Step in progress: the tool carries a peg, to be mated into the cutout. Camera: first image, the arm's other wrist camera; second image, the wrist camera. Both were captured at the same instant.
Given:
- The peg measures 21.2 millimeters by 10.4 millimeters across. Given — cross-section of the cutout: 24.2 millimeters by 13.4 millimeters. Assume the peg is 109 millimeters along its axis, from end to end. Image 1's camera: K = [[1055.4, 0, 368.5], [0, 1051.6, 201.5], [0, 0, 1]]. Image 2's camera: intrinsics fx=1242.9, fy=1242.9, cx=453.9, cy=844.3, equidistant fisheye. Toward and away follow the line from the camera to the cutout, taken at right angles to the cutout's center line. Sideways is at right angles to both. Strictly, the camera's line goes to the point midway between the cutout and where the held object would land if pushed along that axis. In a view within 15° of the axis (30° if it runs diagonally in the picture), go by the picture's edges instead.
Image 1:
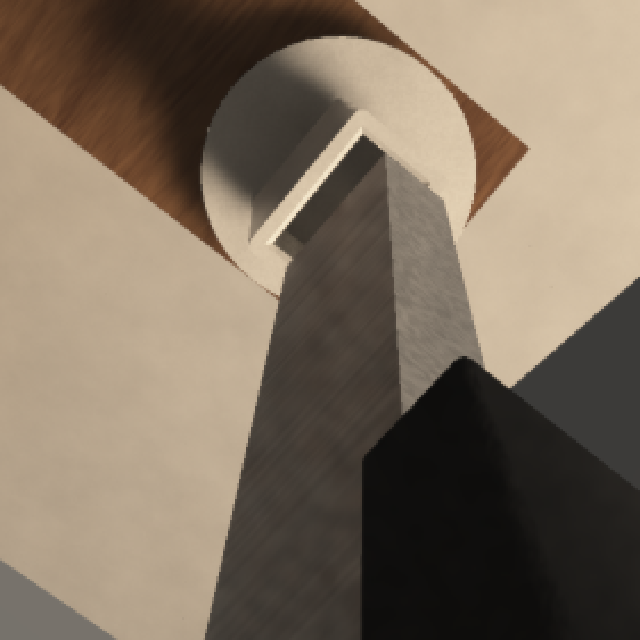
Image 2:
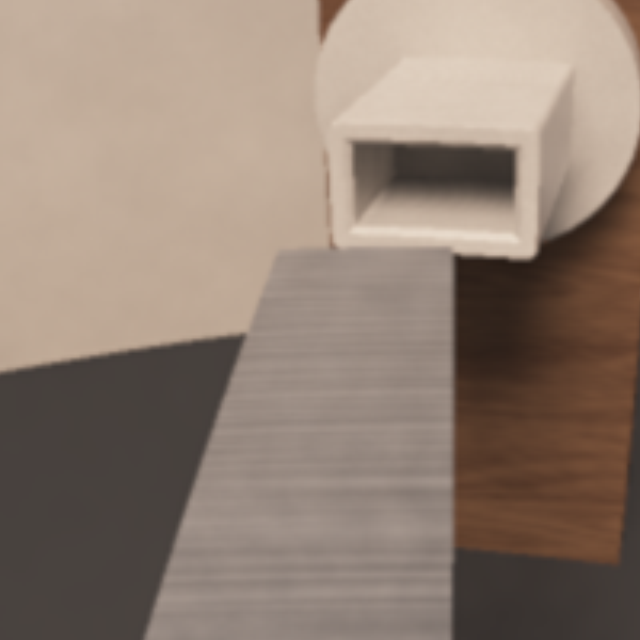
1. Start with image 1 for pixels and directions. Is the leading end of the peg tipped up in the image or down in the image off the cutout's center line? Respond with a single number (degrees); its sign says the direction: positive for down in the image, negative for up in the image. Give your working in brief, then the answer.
Leading end at (364, 233)
50 mm back along its center line: (362, 402)
If it were straight, that would be at (417, 324)
The difference has a component of 79.0 px down in the image
At about 10.59 px/mm, that's 79.0 / 10.59 = 7.5 mm
Its rear end leans asin(7.5 / 50) = 9° that way, so its leading end points up in the image
Answer: -9
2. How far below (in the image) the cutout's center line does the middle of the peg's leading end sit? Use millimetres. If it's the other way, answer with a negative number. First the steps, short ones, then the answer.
Leading end at (364, 233), cutout at (348, 213)
Gap along the axis ≈ 34.5 mm
Pushed straight in, it lands at (345, 200)
Its miss has a component of 13.6 px up in the image
Scale that way ≈ 5.81 px/mm
Offset = 13.6 / 5.81 = 2.3 mm
Answer: -2.3
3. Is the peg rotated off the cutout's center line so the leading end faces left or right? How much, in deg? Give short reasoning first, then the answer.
Leading end at (364, 233)
50 mm back along its center line: (362, 402)
If it were straight, that would be at (417, 324)
The difference has a component of 53.9 px left
At about 10.89 px/mm, that's 53.9 / 10.89 = 4.9 mm
Its rear end leans asin(4.9 / 50) = 6° that way, so its leading end points right
Answer: Right, 6 degrees
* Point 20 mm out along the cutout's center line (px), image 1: (359, 233)
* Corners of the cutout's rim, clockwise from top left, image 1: (363, 133), (423, 183), (333, 292), (272, 244)
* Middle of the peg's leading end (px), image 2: (366, 285)
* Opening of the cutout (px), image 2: (432, 189)
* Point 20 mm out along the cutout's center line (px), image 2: (402, 233)
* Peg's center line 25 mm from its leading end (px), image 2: (352, 367)
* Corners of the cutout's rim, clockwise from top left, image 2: (349, 145), (515, 151), (514, 236), (353, 228)
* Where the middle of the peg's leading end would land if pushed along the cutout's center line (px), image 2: (422, 201)
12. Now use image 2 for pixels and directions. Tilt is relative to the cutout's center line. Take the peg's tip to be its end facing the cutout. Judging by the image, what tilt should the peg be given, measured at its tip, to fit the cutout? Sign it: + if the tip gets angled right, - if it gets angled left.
8°
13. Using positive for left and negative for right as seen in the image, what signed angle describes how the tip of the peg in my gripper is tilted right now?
8°
